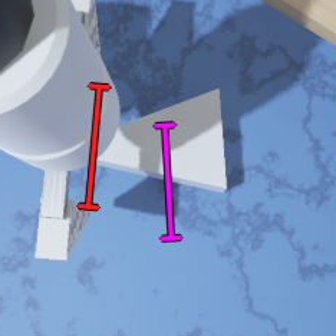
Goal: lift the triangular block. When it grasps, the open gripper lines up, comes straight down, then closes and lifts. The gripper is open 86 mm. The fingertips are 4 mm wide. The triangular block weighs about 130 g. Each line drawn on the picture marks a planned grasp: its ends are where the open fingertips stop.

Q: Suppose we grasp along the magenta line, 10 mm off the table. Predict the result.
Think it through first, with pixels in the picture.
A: Open fingertips: (164, 125) and (171, 238)
Way in: a finger hits the triangular block at (165, 116).
Answer: A finger hits the triangular block on the way in.
